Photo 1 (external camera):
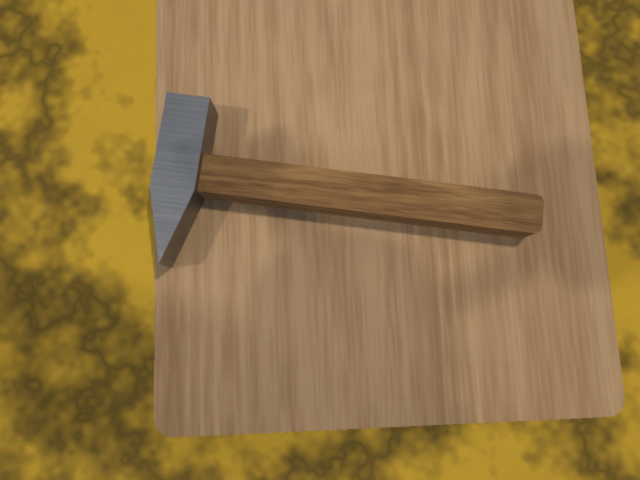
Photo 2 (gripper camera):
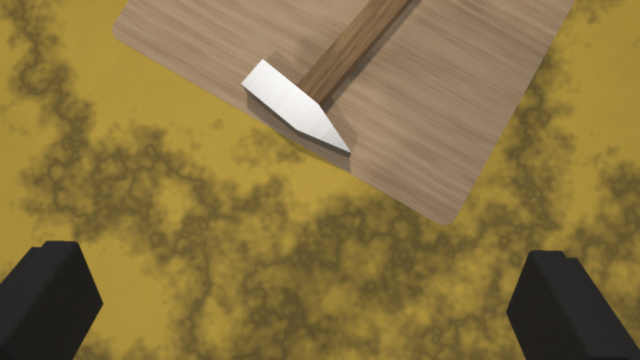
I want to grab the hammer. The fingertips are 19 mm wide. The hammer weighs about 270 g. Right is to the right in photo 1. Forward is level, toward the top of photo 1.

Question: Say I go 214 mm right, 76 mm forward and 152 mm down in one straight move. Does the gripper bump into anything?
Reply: No.
